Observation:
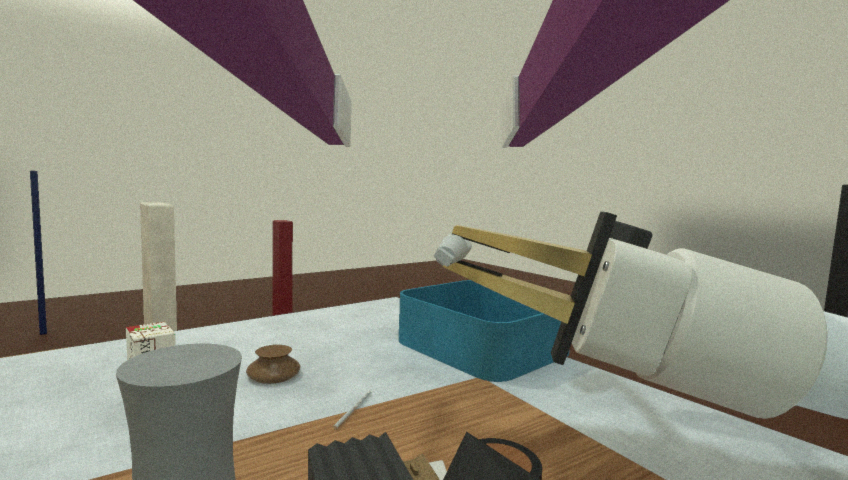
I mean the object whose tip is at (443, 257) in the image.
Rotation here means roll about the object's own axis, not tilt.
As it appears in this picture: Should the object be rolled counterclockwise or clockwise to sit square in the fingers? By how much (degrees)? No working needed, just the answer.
Counterclockwise, 18°

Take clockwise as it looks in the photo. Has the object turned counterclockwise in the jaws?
No

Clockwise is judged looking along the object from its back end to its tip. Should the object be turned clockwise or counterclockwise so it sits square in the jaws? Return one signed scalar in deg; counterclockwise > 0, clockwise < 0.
-18

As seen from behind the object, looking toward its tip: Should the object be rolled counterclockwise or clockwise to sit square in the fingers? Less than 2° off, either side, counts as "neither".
Clockwise
